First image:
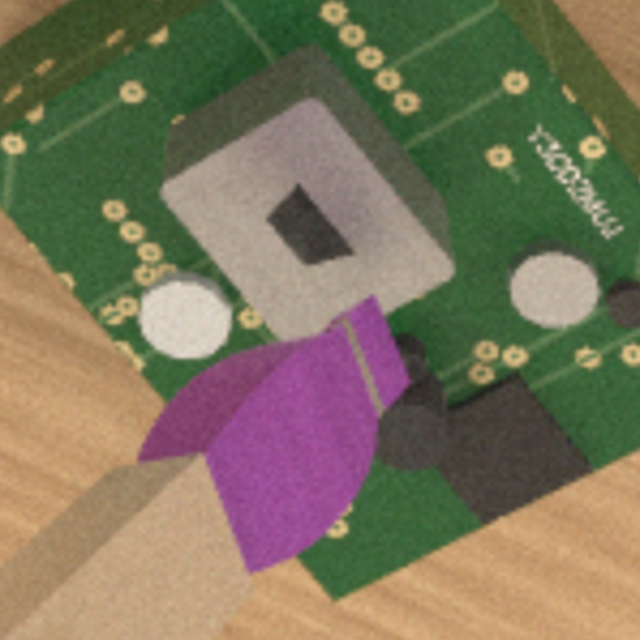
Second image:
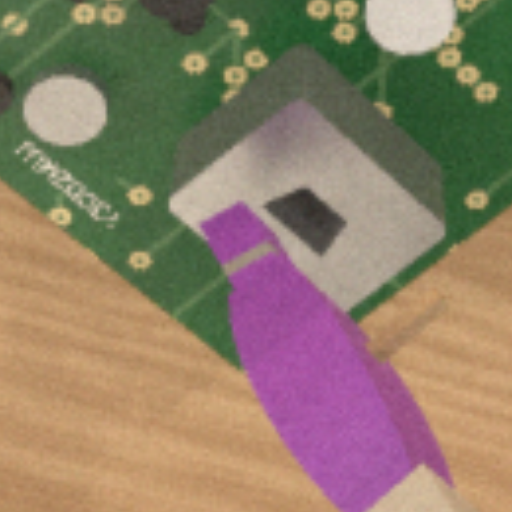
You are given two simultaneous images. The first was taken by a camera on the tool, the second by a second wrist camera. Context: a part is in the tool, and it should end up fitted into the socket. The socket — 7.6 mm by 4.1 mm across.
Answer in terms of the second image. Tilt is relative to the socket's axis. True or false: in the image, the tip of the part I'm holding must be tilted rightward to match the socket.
True
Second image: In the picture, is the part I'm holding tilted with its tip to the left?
Yes
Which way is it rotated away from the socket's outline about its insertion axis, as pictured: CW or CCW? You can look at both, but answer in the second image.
CW
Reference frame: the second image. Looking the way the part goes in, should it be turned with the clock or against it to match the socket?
Against it
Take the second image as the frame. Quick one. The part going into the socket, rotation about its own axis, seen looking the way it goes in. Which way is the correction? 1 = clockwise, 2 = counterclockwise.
2
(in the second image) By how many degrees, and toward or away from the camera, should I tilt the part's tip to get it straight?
6 degrees, away from the camera.
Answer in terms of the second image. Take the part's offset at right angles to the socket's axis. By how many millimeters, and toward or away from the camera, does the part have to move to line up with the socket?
3.8 mm away from the camera.
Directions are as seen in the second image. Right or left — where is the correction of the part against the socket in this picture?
Right
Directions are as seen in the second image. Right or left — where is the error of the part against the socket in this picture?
Left
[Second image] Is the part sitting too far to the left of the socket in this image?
Yes
